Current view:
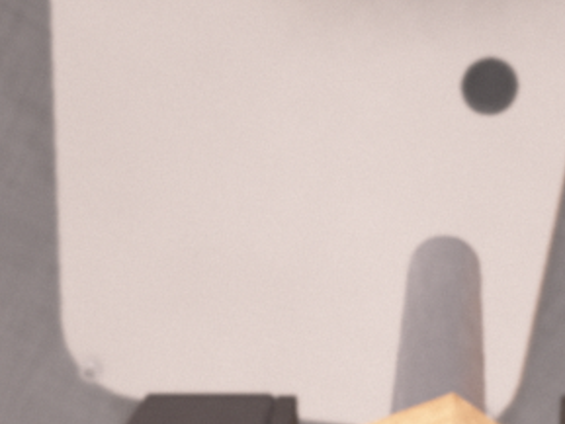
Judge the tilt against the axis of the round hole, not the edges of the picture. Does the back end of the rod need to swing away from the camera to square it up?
Yes
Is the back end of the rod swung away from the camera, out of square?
No
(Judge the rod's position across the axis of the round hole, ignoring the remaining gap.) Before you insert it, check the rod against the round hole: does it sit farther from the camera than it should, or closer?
Closer
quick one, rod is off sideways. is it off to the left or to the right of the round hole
to the left
